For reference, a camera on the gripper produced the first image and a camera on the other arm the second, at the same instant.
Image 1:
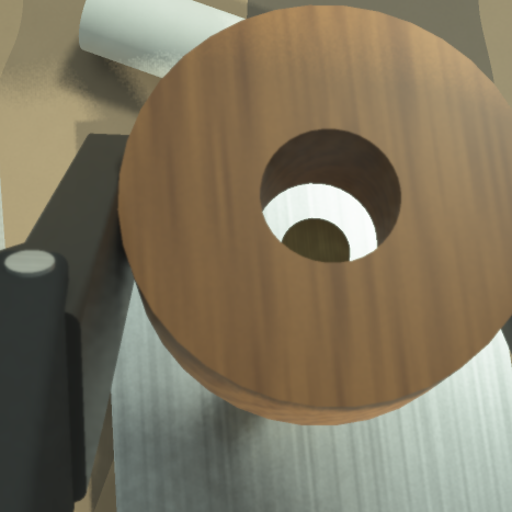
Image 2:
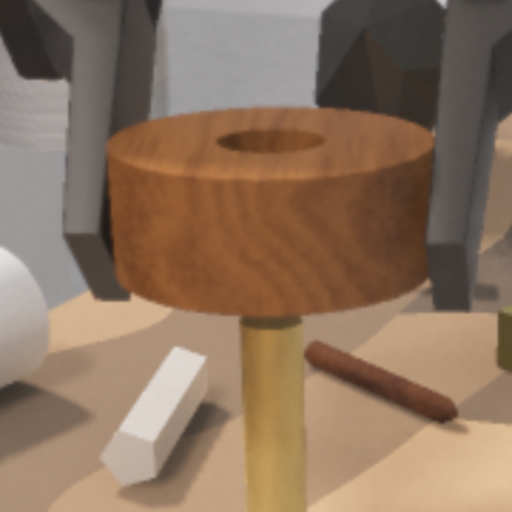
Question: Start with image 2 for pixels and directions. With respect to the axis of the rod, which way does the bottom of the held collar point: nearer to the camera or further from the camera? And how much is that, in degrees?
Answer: 0.4° nearer
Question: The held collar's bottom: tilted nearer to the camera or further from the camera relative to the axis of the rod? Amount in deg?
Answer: 0.4° nearer
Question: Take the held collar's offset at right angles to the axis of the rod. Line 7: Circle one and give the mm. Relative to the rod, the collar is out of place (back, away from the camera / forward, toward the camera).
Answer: Back, away from the camera, 1 mm
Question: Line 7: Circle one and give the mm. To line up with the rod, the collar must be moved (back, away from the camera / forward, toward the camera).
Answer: Forward, toward the camera, 1 mm
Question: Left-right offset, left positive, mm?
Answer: -1 mm
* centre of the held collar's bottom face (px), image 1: (315, 241)
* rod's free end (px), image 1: (315, 251)
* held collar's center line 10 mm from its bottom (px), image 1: (322, 219)
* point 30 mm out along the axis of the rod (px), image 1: (338, 179)
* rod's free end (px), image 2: (271, 320)
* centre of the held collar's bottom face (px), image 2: (274, 270)
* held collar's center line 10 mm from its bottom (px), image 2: (272, 206)
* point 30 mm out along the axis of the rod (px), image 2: (265, 125)
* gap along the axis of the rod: 8 mm
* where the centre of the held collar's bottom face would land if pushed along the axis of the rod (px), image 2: (275, 318)
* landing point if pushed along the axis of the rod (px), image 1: (310, 257)
